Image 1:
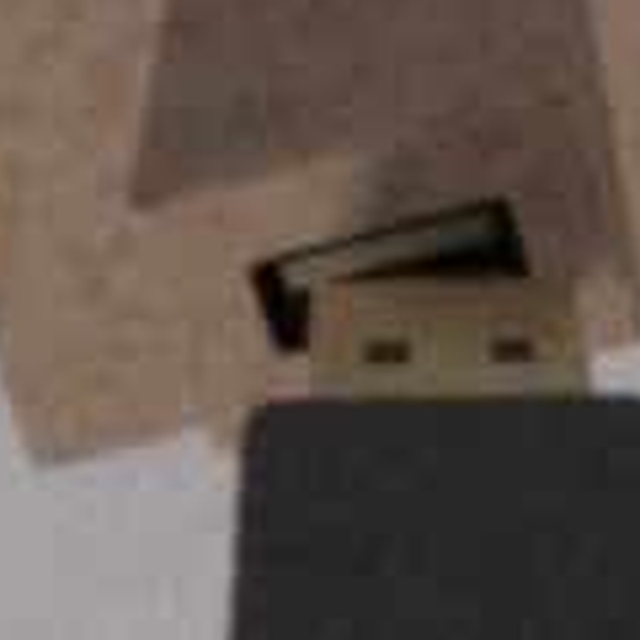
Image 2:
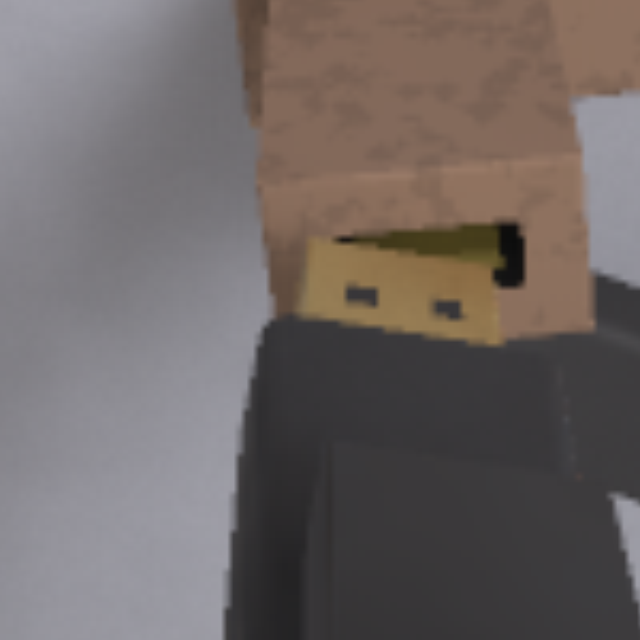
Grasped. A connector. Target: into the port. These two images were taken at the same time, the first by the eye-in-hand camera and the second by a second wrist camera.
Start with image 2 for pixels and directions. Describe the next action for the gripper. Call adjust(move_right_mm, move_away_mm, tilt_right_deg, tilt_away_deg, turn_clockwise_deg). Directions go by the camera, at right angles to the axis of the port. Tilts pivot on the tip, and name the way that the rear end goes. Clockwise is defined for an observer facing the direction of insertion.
adjust(2.3, 1.0, 0, 3, -16)
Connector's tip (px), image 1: (445, 321)
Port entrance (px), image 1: (390, 276)
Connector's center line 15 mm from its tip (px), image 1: (459, 540)
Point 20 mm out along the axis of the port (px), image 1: (392, 546)
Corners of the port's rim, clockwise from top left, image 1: (243, 264), (507, 191), (538, 289), (276, 360)
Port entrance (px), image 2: (428, 261)
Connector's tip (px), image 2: (394, 280)
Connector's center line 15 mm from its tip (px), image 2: (400, 434)
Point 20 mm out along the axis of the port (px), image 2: (445, 481)
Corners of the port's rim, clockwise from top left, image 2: (328, 237), (521, 219), (526, 286), (336, 303)
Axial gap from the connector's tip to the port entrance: 3.1 mm
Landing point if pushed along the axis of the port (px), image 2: (393, 250)
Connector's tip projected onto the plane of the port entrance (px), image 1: (444, 284)
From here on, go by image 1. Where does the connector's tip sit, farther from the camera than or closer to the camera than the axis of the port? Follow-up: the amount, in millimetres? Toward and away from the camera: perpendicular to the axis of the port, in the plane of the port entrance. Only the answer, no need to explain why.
Farther, 0.5 mm
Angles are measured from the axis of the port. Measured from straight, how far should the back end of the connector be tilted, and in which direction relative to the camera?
3°, toward the camera
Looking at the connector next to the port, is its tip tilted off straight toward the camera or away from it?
Its tip is tilted off toward the camera.
